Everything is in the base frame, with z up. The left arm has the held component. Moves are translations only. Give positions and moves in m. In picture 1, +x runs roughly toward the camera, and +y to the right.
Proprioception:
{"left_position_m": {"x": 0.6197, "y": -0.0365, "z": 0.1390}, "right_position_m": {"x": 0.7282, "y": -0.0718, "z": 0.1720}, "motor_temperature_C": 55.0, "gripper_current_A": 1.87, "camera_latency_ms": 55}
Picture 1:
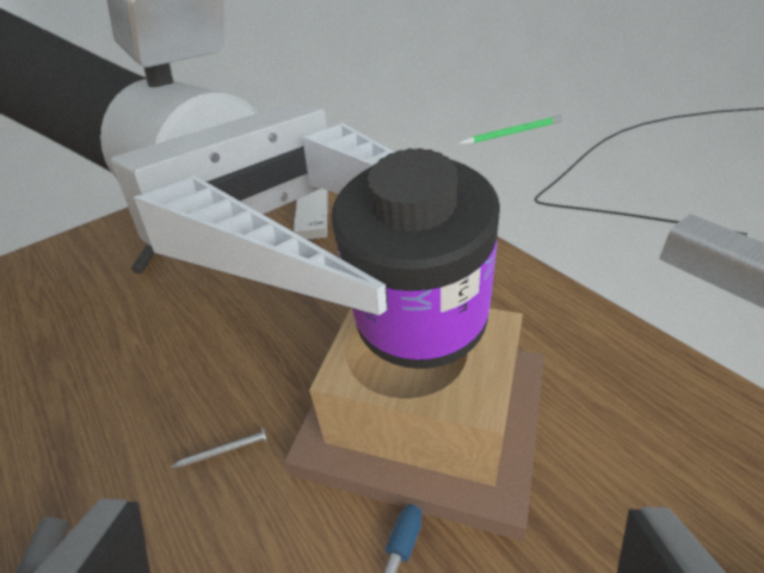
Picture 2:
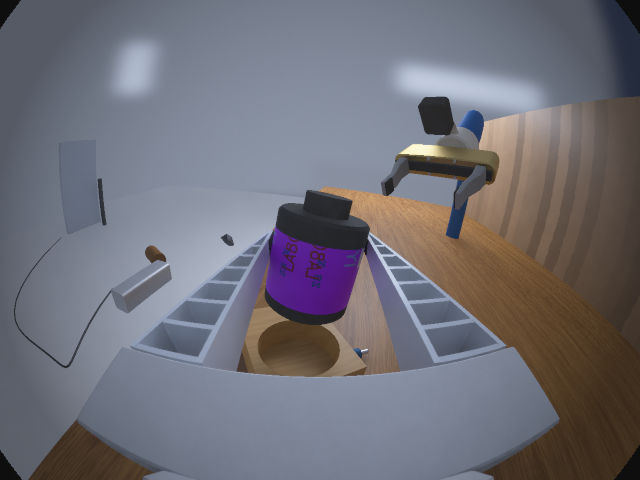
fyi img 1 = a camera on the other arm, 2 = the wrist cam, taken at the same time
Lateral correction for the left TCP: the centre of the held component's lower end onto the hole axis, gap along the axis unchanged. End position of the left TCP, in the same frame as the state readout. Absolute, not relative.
{"x": 0.6091, "y": -0.0428, "z": 0.1390}

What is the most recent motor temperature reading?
55.0 C

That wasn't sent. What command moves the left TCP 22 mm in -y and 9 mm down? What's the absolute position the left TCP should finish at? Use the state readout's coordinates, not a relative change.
{"x": 0.6197, "y": -0.0585, "z": 0.1300}
